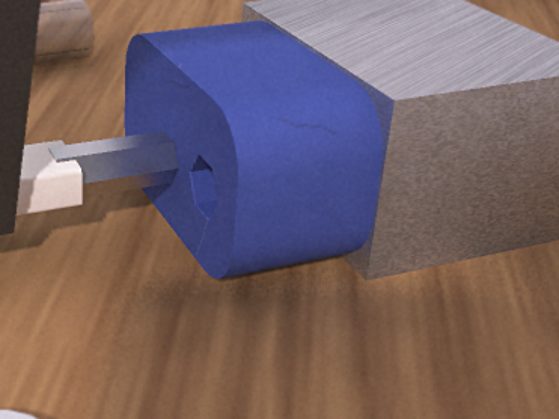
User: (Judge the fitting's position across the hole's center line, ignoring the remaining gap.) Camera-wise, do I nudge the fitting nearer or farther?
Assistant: nearer
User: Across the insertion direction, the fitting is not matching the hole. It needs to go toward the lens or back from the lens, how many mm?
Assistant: Toward the lens, 12 mm.
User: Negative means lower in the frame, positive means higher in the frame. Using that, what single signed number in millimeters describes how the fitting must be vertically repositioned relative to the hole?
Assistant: -6 mm
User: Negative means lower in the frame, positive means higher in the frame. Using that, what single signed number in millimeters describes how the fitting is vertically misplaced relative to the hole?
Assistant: +6 mm
